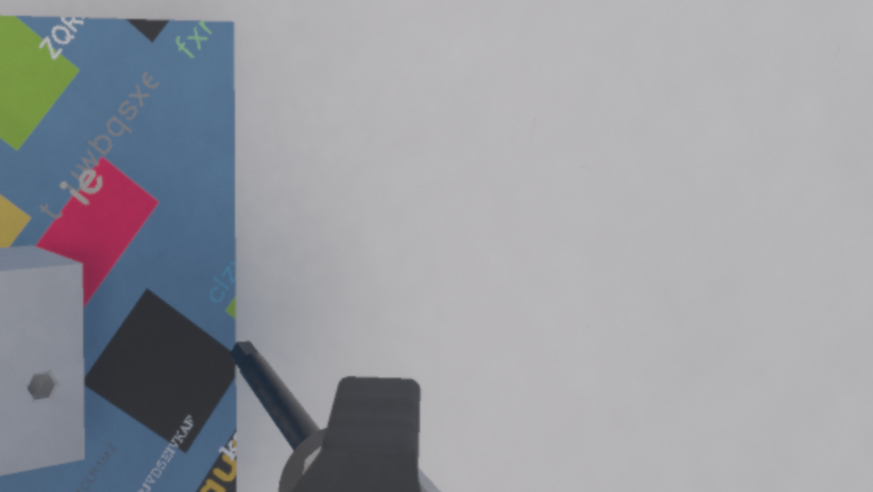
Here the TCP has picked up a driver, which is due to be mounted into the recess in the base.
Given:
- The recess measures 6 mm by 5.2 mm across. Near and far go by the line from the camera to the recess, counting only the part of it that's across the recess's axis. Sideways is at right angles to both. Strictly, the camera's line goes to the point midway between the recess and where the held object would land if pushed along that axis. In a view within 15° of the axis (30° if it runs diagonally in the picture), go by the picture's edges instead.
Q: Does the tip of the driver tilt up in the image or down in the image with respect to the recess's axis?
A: Up
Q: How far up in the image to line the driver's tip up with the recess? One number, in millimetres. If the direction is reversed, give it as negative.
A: -23.9
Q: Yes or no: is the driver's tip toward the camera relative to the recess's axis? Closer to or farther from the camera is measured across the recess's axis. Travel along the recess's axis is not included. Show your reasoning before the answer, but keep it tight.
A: Tip at (242, 352), recess at (42, 387)
Gap along the axis ≈ 35.1 mm
Pushed straight in, it lands at (167, 321)
Its miss has a component of 78.2 px away from the camera
Scale that way ≈ 4.21 px/mm
Offset = 78.2 / 4.21 = 18.6 mm
Answer: No
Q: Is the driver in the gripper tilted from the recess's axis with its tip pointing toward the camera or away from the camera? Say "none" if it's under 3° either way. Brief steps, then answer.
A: Tip at (242, 352)
50 mm back along its center line: (305, 438)
If it were straight, that would be at (388, 411)
The difference has a component of 55.1 px toward the camera
At about 4.98 px/mm, that's 55.1 / 4.98 = 11.1 mm
Its rear end leans asin(11.1 / 50) = 13° that way, so its tip points away from the camera
Answer: Away
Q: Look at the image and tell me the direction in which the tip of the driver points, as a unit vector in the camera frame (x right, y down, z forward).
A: [-0.31, -0.09, 0.95]
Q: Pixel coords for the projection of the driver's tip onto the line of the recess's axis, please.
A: (106, 428)
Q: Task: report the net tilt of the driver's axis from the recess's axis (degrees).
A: 17
